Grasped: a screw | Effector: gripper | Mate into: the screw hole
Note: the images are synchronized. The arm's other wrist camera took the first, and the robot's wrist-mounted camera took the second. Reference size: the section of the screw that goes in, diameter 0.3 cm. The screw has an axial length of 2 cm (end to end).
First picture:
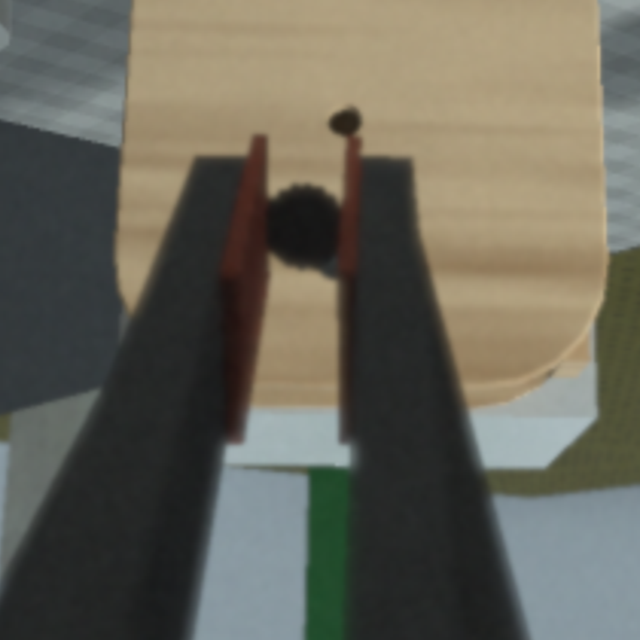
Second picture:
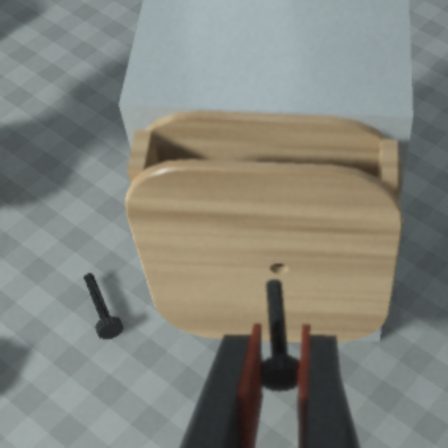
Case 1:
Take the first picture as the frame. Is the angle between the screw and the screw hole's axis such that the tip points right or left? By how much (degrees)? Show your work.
Tip at [333, 265]
20 mm back along its center line: [303, 224]
If it were straight, that would be at [334, 205]
The difference has a component of 30.8 px left
At about 11.89 px/mm, that's 30.8 / 11.89 = 2.6 mm
Its back end leans asin(2.6 / 20) = 7° that way, so its tip points right
=> Right, 7°

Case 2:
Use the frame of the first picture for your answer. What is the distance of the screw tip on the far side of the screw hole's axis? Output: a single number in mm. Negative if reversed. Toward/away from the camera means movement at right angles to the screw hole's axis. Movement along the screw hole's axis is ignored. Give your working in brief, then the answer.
The first picture: tip at [333, 265], screw hole at [344, 120]
The second picture: tip at [273, 283], screw hole at [279, 268]
Let g be the gap along the axis, d the offset away from the first picture's camera, and s the offset to the right in the first picture
s ≈ -0.7 mm
In the first picture it looks -14.1 mm out along the axis: 0.34 g + 0.94 d + 0.01 s = -14.1
In the second picture it looks 2.7 mm out along the axis: 0.82 g + 0.58 d + 0.04 s = 2.7
Solving: g = 18.7 mm, d = -21.8 mm
=> -21.8

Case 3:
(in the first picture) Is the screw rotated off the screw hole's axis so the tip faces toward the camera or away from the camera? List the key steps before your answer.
Tip at [333, 265]
20 mm back along its center line: [303, 224]
If it were straight, that would be at [334, 205]
The difference has a component of 19.8 px toward the camera
At about 11.38 px/mm, that's 19.8 / 11.38 = 1.7 mm
Its back end leans asin(1.7 / 20) = 5° that way, so its tip points away from the camera
=> Away
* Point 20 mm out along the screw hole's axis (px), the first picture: [347, 51]
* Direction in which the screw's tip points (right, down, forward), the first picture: [0.07, 0.24, 0.97]
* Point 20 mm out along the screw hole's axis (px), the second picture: [272, 350]
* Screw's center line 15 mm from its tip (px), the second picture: [279, 353]
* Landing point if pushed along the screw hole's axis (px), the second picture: [280, 201]
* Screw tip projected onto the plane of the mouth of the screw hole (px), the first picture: [332, 310]
